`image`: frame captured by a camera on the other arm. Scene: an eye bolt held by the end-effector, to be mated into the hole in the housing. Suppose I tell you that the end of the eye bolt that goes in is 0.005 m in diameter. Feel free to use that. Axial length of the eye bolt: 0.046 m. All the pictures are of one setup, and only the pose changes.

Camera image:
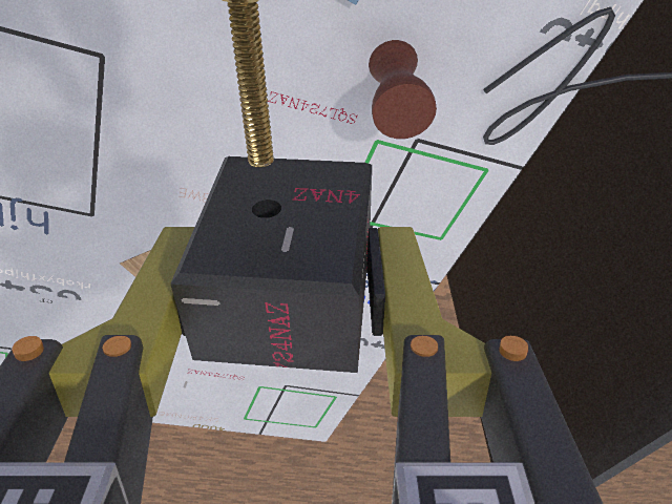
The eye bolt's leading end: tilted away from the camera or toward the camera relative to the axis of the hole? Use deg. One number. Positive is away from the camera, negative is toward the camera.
-0.2
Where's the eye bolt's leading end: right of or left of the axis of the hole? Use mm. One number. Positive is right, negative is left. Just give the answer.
0.0
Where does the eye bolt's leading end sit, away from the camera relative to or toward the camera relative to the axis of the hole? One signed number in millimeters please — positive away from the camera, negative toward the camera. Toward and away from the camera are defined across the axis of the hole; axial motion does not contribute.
0.1
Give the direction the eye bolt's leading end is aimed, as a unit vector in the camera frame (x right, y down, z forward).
[0.02, 0.74, 0.68]

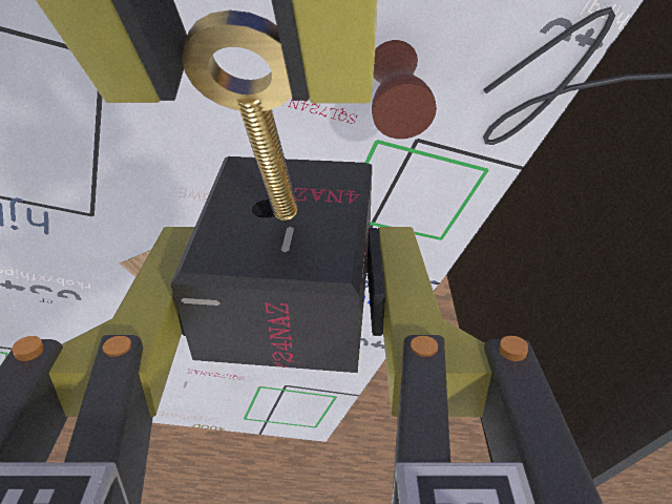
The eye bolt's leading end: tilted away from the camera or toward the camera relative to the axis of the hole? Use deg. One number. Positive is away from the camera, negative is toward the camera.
17.8
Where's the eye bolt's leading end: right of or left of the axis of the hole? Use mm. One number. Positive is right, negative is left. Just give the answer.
3.7
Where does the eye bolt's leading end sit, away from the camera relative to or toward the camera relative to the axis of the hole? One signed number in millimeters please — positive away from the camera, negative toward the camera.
-4.3
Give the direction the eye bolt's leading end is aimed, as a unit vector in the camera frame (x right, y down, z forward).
[0.09, 0.48, 0.87]

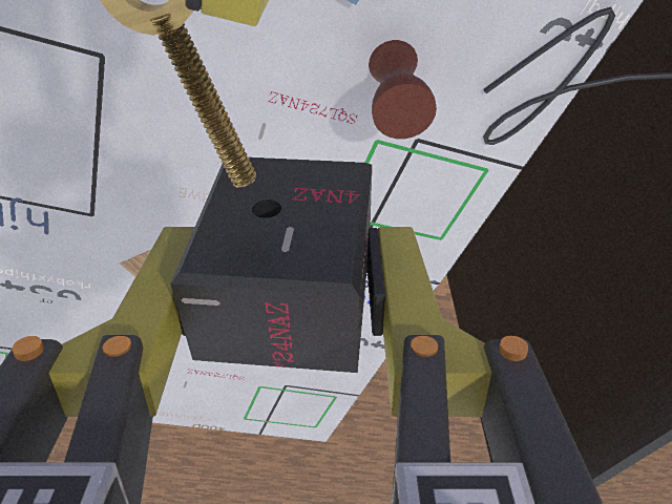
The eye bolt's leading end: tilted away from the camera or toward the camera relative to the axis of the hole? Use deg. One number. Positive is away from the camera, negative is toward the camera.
-6.4
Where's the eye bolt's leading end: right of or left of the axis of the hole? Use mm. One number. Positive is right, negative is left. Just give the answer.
-3.4
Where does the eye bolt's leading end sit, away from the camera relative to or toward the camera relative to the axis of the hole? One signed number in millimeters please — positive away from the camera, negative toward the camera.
-2.3
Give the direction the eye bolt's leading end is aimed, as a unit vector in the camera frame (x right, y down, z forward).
[0.31, 0.74, 0.60]

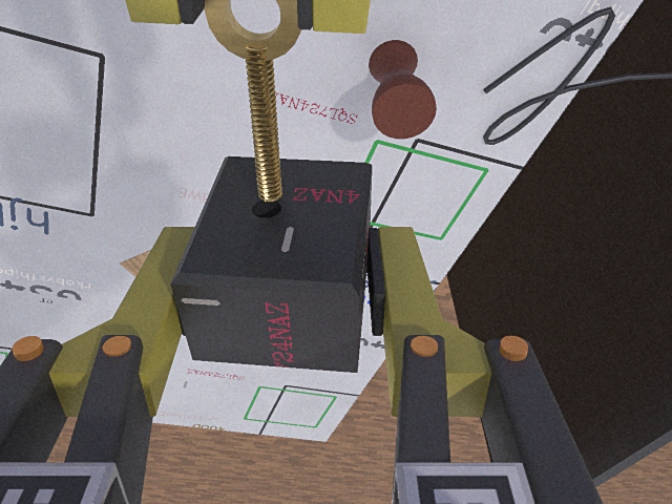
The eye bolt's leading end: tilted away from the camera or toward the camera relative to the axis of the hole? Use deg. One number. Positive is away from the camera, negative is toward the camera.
0.3
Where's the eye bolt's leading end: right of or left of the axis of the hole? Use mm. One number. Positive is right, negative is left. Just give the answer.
1.1
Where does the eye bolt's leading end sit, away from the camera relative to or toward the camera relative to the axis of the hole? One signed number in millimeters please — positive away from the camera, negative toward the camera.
3.1
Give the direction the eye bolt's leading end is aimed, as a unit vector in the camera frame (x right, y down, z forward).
[-0.01, 0.73, 0.68]

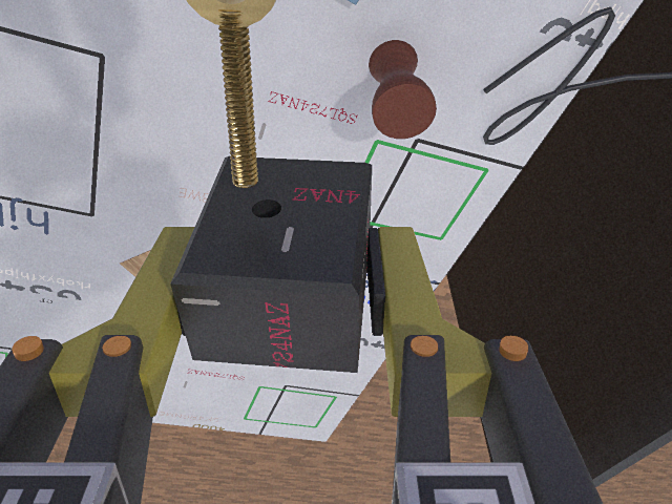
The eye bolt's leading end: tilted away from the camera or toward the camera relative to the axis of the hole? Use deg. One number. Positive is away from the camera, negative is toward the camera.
-2.4
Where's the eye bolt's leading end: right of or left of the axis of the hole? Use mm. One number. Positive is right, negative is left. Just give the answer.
-3.5
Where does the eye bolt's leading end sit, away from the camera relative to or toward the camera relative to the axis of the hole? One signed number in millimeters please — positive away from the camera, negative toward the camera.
-1.2
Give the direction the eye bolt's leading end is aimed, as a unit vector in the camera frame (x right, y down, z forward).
[-0.03, 0.77, 0.64]

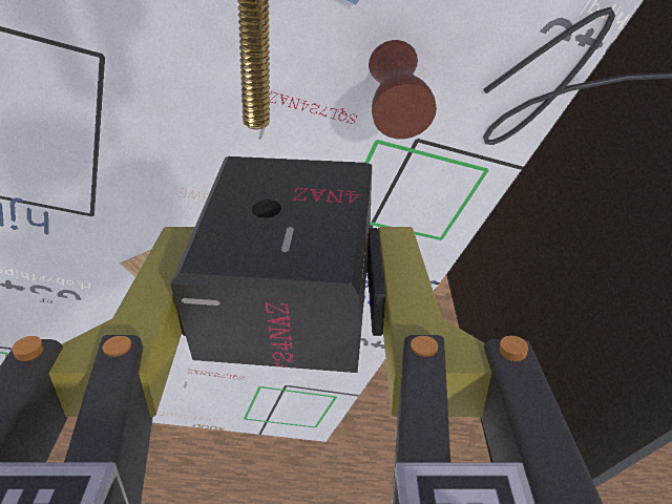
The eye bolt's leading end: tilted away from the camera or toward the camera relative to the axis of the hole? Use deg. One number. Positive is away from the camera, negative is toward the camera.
2.3
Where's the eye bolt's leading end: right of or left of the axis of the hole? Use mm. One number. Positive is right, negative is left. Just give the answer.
-0.1
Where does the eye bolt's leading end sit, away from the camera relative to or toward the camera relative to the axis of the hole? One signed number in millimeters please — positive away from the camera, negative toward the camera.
-0.2
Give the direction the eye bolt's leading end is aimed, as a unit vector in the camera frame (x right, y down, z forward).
[-0.07, 0.71, 0.70]

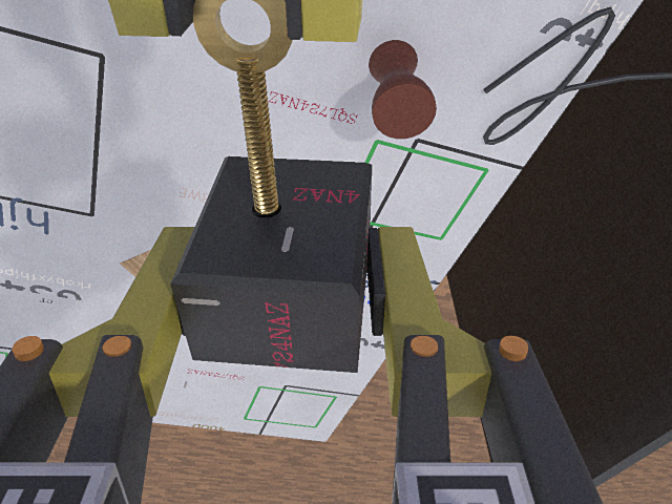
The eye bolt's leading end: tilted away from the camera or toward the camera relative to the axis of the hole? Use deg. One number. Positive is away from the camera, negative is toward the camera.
0.0
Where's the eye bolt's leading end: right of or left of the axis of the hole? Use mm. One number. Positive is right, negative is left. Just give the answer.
0.0
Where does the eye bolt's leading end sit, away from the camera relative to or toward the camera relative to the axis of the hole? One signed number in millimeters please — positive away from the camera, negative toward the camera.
0.2
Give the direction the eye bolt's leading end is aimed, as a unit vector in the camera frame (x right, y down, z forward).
[0.01, 0.73, 0.68]

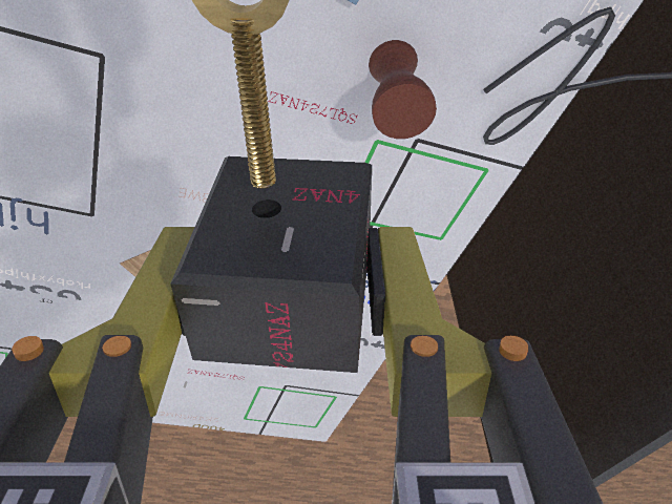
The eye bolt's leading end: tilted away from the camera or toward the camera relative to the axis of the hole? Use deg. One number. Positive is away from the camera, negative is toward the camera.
0.0
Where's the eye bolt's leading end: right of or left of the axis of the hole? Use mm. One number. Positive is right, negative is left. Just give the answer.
0.0
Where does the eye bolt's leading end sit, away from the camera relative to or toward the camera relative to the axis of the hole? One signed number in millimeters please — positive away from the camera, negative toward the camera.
0.0
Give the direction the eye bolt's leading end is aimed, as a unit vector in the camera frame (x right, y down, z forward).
[0.02, 0.73, 0.68]
